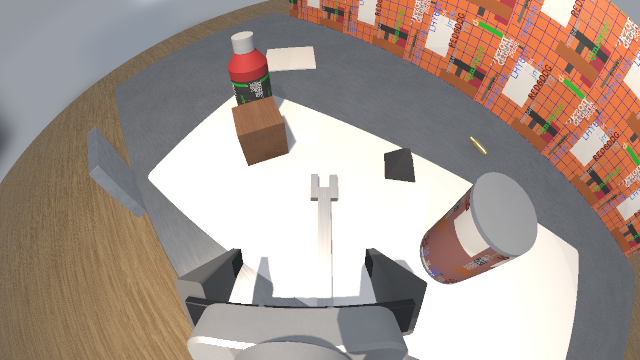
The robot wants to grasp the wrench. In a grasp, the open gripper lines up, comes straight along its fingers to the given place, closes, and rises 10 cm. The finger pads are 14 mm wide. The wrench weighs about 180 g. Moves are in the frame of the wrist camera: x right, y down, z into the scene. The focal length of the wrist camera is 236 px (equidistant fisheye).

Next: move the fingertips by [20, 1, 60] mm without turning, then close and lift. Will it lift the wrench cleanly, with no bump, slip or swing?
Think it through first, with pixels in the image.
Open fingertips: [278, 240] and [373, 238]
Their height above the table: 10 mm
Way in: clear.
The fingers overlap it by 4 mm from their tips.
Width at the pads: 13 mm
Once gripped, the pads press on it head-on.
Weight: about 180 g
Center of mass: [324, 236]
The pads can hold that.
Answer: Yes.

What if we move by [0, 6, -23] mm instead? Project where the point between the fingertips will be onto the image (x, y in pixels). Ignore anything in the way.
[300, 276]

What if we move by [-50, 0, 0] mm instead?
[242, 255]
